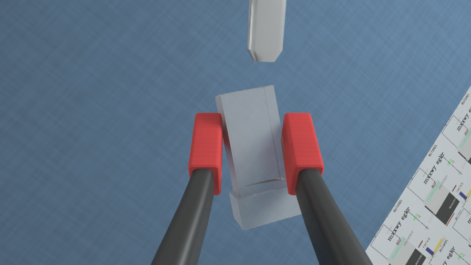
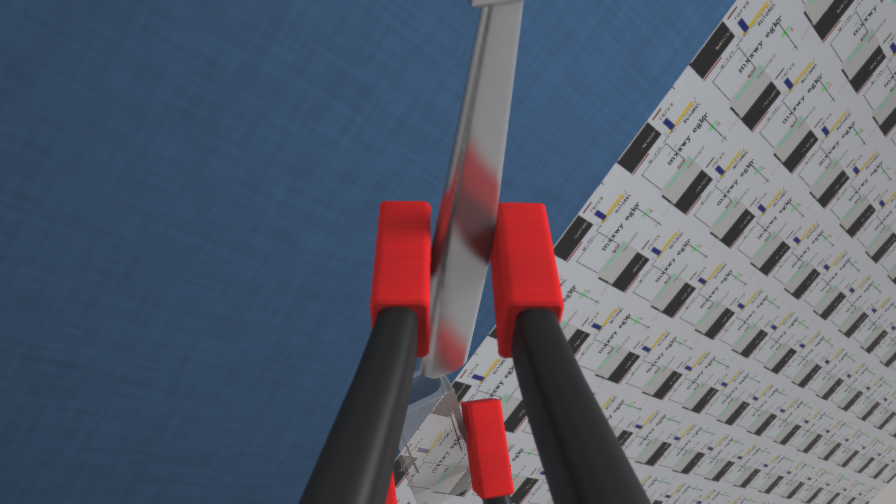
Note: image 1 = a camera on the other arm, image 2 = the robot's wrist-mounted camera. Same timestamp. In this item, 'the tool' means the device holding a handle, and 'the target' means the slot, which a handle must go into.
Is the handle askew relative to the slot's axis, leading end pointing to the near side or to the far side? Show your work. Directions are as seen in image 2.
Leading end at (441, 370)
50 mm back along its center line: (462, 247)
If it were straight, that would be at (396, 220)
The difference has a component of 37.2 px to the near side
At about 3.24 px/mm, that's 37.2 / 3.24 = 11.5 mm
Its back end leans asin(11.5 / 50) = 13° that way, so its leading end points to the far side
Final answer: far side
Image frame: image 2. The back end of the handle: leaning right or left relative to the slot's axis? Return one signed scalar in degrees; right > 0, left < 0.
12
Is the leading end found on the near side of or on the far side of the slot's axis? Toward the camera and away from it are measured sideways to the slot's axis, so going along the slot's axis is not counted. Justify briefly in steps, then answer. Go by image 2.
Image 2: leading end at (441, 370), slot at (413, 390)
Image 1: leading end at (263, 61), slot at (243, 90)
Let g be the gap along the axis, d the offset away from image 2's camera, and s the offset to the right in image 2
s ≈ 8.5 mm
In image 2 it looks 2.0 mm out along the axis: 0.61 g + 0.79 d - 0.03 s = 2.0
In image 1 it looks 8.6 mm out along the axis: 1.0 g - 0.03 d = 8.6
Solving: g = 8.5 mm, d = -3.7 mm
Final answer: near side
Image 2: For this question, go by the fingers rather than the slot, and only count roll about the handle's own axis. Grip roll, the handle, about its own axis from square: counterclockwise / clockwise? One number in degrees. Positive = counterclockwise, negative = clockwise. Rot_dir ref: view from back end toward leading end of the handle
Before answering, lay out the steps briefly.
Across its leading end, its midline runs from (428, 375) to (455, 365)
Square in the fingers, that would run from (426, 370) to (456, 371)
So it's rolled about 23° counterclockwise
Final answer: 23
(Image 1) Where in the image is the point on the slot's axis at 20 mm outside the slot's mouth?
(232, 34)
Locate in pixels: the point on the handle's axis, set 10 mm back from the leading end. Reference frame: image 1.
(265, 31)
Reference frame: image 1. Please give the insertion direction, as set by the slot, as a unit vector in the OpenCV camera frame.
[0.19, 0.98, 0.09]
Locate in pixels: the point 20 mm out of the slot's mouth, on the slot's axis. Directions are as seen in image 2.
(396, 342)
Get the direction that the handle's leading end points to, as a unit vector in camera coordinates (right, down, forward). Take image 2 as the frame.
[-0.09, 0.62, 0.78]
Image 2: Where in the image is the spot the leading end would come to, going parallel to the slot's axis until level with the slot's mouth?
(447, 390)
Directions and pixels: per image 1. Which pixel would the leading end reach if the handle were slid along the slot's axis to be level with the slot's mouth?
(268, 85)
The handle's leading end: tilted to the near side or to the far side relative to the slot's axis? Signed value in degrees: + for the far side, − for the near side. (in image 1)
11
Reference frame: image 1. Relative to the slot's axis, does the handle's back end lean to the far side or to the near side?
near side
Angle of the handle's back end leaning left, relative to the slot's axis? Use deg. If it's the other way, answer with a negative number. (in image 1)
-14
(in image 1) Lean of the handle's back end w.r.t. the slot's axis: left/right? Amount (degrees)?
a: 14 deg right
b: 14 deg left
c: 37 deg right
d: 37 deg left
a
